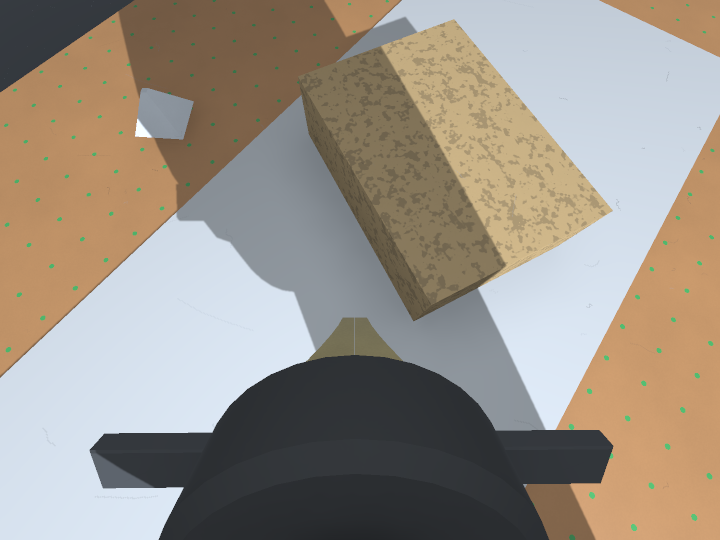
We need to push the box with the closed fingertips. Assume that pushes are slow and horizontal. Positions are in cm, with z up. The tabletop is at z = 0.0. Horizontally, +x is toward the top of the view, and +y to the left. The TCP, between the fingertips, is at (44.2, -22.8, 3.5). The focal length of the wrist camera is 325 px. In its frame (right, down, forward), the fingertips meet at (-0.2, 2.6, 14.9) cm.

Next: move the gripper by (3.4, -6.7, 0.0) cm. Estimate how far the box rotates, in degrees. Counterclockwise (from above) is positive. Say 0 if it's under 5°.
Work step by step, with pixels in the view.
The push goes from (354, 325) to (490, 256).
In the view, it goes mostly right.
The center of mass is at (434, 165). Projected to the push's height, it's at (439, 152).
The push's line passes below the center of mass.
Pushing right, below the center of mass, turns it counterclockwise.
Answer: 23
